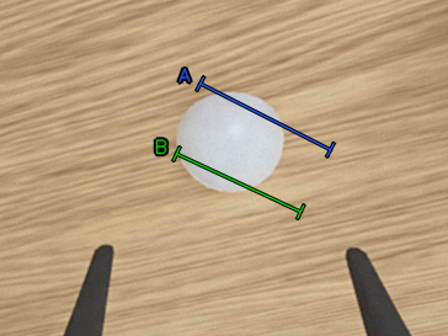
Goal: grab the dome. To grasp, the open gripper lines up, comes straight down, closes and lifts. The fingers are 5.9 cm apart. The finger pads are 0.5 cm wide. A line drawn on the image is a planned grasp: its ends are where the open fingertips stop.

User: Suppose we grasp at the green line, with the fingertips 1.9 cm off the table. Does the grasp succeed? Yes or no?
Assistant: No
